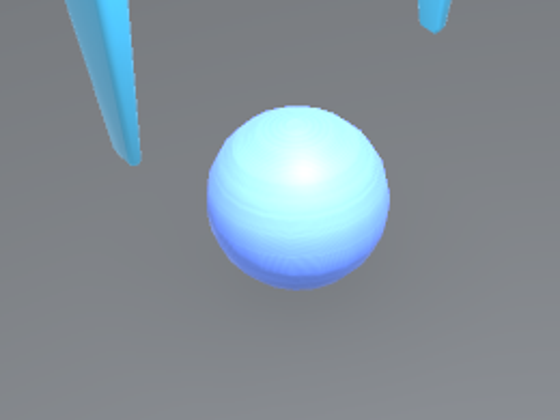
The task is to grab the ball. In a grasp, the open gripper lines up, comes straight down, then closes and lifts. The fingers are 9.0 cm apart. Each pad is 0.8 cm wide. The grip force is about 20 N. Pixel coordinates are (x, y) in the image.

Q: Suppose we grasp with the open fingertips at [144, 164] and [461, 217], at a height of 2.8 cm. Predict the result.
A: It's held firmly, and lifts cleanly.
